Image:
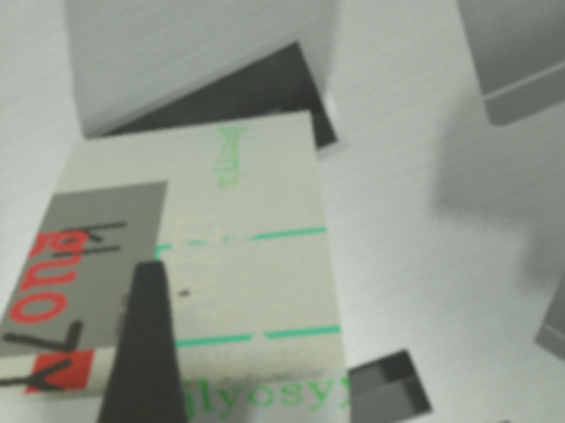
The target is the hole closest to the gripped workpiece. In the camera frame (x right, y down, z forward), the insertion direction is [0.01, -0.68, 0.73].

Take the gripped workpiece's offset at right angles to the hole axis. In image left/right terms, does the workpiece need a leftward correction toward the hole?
No
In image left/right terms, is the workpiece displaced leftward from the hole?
Yes
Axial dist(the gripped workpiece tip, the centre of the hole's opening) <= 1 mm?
No
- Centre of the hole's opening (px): [209, 145]
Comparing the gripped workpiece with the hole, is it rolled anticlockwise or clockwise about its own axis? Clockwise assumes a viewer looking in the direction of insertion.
Clockwise
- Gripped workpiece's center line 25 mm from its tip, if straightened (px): [199, 244]
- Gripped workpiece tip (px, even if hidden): [197, 177]
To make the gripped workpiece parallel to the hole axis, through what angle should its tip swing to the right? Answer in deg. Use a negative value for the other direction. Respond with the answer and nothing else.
-3
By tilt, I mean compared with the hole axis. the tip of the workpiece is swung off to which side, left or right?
right
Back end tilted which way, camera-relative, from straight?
Toward the camera.
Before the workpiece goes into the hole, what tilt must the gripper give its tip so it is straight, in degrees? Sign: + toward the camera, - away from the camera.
+5°
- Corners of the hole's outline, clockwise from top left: [80, 147], [298, 41], [339, 143], [134, 233]
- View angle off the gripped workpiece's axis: 24°
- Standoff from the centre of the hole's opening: 5.6 mm
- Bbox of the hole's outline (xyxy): [80, 41, 339, 233]
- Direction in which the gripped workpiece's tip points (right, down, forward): [0.07, -0.61, 0.79]
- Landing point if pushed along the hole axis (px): [197, 164]
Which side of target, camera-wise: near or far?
Far.
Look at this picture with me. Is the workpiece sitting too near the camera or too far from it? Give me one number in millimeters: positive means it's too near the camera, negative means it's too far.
-4.1 mm
